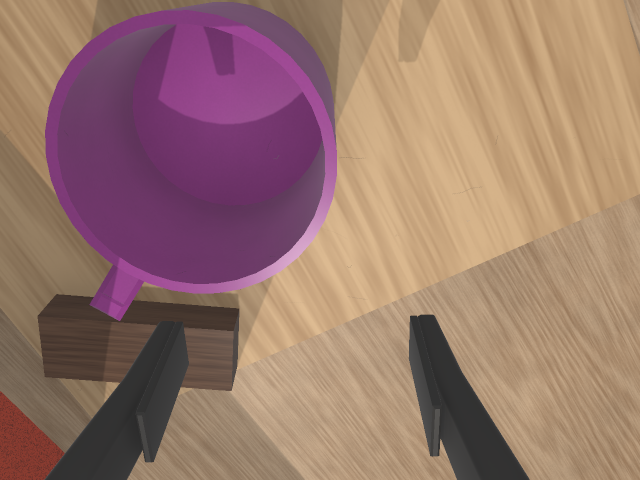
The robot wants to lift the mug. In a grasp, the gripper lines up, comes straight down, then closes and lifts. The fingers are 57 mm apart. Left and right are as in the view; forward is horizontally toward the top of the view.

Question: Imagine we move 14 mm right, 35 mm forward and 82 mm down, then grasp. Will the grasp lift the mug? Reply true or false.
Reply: true

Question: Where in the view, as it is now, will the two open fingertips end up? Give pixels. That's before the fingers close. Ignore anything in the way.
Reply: (264, 135) and (423, 129)
